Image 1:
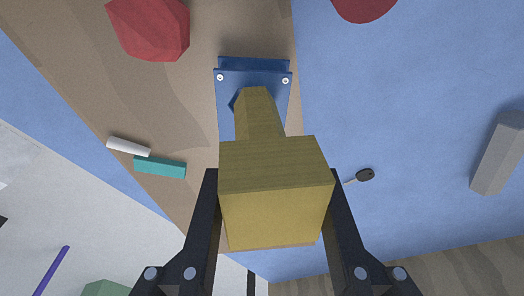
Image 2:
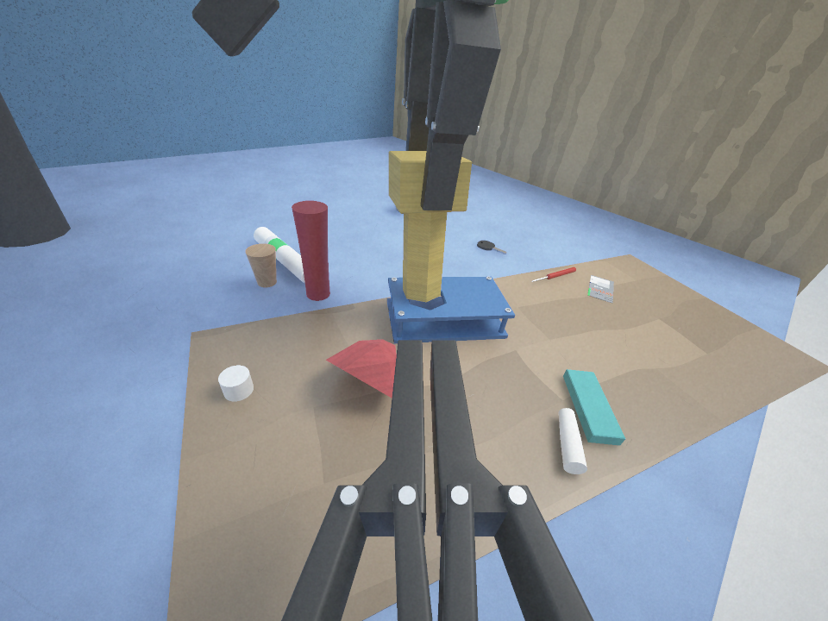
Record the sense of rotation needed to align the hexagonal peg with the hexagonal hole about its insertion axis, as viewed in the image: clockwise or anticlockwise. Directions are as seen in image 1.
clockwise

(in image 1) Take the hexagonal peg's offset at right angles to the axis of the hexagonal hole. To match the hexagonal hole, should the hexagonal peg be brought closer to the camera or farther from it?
Farther

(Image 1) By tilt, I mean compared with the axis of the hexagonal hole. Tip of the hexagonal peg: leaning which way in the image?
Left

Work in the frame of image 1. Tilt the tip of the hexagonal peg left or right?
Right

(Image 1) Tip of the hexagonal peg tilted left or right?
Left

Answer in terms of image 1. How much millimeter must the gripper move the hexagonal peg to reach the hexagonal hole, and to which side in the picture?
4.5 mm to the left

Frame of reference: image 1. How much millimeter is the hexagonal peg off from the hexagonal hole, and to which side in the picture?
4.5 mm to the right

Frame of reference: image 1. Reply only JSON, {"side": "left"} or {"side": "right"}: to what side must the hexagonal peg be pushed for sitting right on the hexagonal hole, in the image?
{"side": "left"}

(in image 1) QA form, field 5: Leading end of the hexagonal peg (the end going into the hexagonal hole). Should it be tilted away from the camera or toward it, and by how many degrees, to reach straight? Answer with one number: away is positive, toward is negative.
-3°

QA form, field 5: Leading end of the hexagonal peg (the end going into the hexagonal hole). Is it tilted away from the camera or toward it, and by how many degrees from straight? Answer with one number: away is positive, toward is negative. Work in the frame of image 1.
3°

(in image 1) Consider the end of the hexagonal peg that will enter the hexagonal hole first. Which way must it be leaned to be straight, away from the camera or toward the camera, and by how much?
Toward the camera, 3°
